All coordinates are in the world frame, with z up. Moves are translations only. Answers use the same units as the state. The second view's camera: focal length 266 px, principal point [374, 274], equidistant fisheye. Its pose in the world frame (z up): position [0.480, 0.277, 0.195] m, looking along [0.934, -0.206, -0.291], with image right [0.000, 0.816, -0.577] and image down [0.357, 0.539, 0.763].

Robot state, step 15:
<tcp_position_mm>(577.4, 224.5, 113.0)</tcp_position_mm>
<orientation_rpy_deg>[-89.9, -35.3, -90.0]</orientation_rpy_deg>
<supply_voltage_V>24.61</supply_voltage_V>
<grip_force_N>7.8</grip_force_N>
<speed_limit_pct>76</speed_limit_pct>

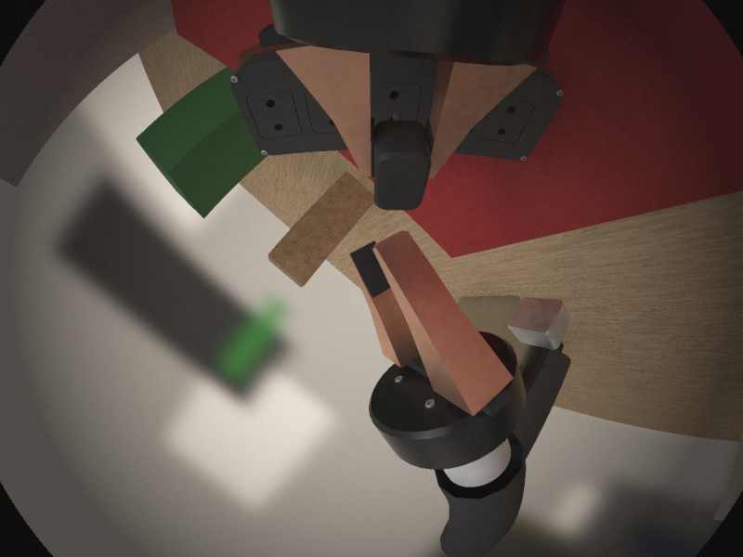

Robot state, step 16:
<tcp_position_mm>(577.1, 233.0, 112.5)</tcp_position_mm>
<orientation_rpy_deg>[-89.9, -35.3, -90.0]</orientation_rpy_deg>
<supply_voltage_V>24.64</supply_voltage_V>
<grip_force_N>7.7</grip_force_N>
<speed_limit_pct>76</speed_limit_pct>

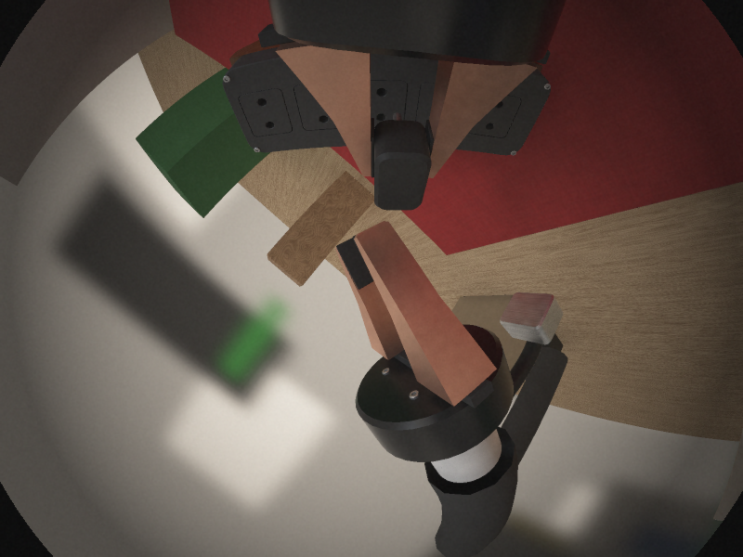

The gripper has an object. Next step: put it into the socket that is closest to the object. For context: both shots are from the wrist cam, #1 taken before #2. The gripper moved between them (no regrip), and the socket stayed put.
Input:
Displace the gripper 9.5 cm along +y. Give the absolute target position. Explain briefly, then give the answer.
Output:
Now at (577.1, 233.0, 112.5)
Move by (0.0, 95.0, 0.0)
x: 577.1 + 0.0 = 577.1
y: 233.0 + 95.0 = 328.0
z: 112.5 + 0.0 = 112.5
Answer: (577.1, 328.0, 112.5)
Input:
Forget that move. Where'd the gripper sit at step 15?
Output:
(577.4, 224.5, 113.0)
